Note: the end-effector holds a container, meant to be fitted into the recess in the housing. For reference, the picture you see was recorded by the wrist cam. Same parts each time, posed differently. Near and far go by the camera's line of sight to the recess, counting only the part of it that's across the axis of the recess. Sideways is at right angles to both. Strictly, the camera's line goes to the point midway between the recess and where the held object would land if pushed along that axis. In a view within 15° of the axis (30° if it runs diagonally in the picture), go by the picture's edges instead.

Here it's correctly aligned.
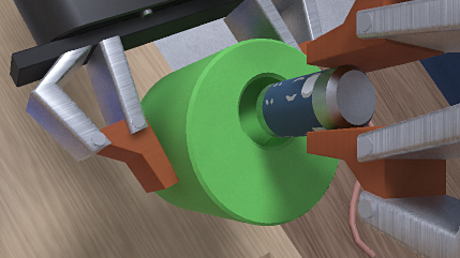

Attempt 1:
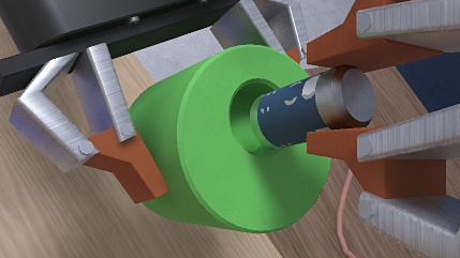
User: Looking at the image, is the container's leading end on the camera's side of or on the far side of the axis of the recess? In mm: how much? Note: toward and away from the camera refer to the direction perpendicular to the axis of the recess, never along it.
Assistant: 1.1 mm to the camera's side

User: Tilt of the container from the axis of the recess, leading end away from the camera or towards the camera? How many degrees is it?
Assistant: 6 deg towards

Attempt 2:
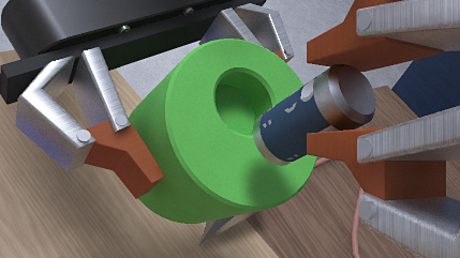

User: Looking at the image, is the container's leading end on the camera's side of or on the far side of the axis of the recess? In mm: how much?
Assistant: 9.3 mm to the camera's side

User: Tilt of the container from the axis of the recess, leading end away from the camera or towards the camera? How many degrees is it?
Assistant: 9 deg towards

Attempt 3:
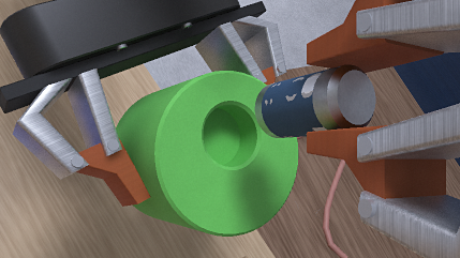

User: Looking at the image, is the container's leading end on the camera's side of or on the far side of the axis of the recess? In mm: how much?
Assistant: 1.4 mm to the far side

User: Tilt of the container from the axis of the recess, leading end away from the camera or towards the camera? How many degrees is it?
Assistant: 0 deg

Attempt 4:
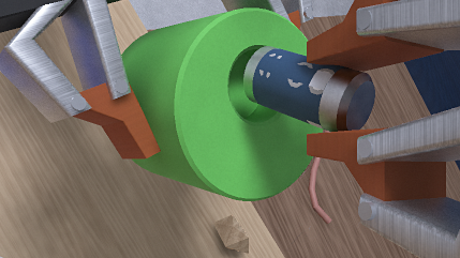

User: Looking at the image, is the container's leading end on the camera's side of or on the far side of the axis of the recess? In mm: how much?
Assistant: 3.9 mm to the camera's side

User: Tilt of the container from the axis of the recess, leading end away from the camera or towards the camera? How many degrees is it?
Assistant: 11 deg towards

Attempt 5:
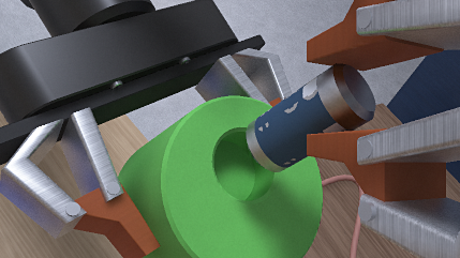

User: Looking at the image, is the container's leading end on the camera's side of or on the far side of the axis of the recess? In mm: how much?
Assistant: 0.5 mm to the camera's side

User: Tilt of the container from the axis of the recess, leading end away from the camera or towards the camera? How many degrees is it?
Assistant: 19 deg towards

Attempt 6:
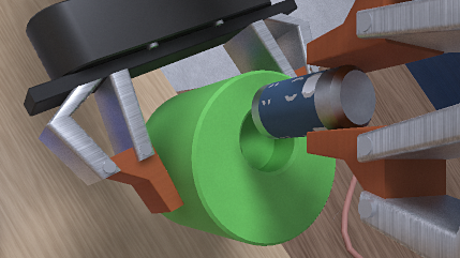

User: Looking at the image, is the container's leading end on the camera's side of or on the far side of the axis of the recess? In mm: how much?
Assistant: 7.8 mm to the camera's side

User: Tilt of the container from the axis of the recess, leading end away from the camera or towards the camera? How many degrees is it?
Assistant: 4 deg towards

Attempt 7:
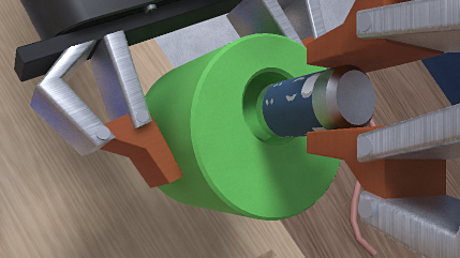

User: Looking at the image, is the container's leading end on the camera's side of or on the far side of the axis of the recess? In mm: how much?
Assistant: 1.7 mm to the camera's side

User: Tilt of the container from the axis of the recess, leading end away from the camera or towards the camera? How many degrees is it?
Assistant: 0 deg
